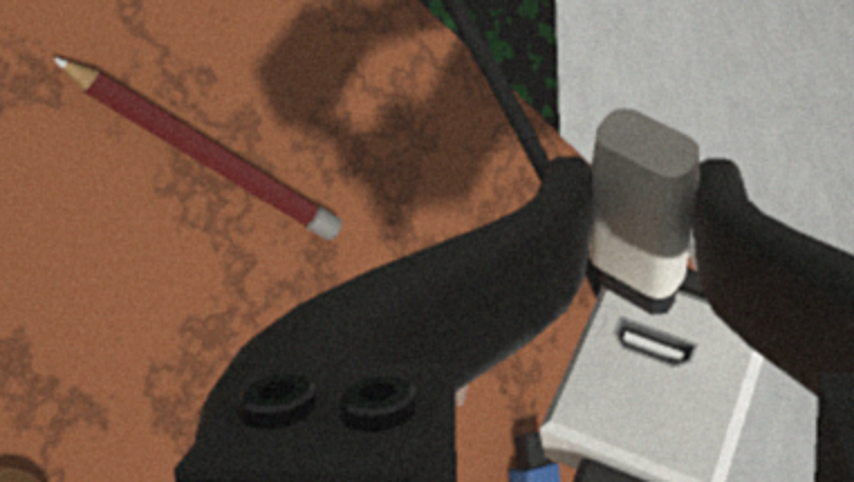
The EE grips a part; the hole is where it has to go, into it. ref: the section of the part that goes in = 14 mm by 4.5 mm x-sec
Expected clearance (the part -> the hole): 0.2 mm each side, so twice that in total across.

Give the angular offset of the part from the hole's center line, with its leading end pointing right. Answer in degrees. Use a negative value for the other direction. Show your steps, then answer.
Leading end at (634, 292)
30 mm back along its center line: (643, 184)
If it were straight, that would be at (633, 201)
The difference has a component of 10.2 px right
At about 6.53 px/mm, that's 10.2 / 6.53 = 1.6 mm
Its rear end leans asin(1.6 / 30) = 3° that way, so its leading end points left
Final answer: -3

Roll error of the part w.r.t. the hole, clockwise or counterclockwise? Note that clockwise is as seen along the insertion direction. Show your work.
Across its leading end, its midline runs from (600, 273) to (668, 312)
Matched to the hole, that would run from (597, 279) to (671, 306)
So it's rolled about 11° clockwise
Final answer: Clockwise

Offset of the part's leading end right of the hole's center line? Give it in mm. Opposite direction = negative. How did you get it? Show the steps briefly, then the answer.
Leading end at (634, 292), hole at (653, 343)
Gap along the axis ≈ 15.1 mm
Pushed straight in, it lands at (634, 330)
Its miss has a component of 19.1 px left
Scale that way ≈ 5.4 px/mm
Offset = 19.1 / 5.4 = 3.5 mm
Final answer: -3.5

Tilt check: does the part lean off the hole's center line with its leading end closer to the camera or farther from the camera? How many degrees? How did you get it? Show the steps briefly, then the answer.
Leading end at (634, 292)
30 mm back along its center line: (643, 184)
If it were straight, that would be at (633, 201)
The difference has a component of 17.5 px farther from the camera
At about 5.61 px/mm, that's 17.5 / 5.61 = 3.1 mm
Its rear end leans asin(3.1 / 30) = 6° that way, so its leading end points closer to the camera
Final answer: 6° closer

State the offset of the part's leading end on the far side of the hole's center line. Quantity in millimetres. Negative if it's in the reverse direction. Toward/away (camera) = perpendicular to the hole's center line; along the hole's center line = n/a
2.5

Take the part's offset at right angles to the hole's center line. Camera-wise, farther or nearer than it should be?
Farther
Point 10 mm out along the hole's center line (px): (654, 319)
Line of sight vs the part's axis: 33°
